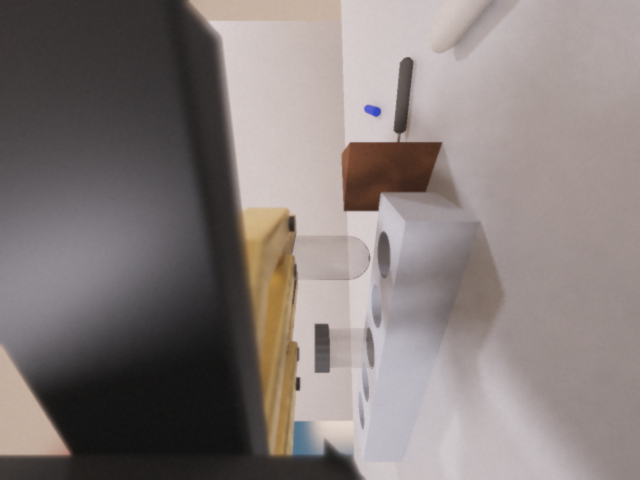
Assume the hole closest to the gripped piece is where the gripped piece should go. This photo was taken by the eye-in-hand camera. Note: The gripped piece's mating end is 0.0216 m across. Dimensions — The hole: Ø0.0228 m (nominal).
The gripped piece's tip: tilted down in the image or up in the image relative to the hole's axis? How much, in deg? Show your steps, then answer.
Tip at (369, 257)
30 mm back along its center line: (307, 257)
If it were straight, that would be at (307, 257)
The difference has a component of 0.5 px up in the image
At about 2.06 px/mm, that's 0.5 / 2.06 = 0.2 mm
Its tail end leans asin(0.2 / 30) = 0° that way
=> 0°

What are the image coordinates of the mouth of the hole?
(383, 254)

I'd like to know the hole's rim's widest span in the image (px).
47 px

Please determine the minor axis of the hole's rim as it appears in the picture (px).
13 px

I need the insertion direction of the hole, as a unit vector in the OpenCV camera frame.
[1.00, 0.00, 0.00]

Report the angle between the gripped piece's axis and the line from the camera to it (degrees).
79°

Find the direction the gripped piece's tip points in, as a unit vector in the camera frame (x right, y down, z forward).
[1.00, 0.01, -0.02]

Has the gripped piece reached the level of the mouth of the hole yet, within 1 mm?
No

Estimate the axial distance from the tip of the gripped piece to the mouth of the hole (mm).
6.6 mm

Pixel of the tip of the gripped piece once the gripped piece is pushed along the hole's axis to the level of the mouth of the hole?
(382, 257)
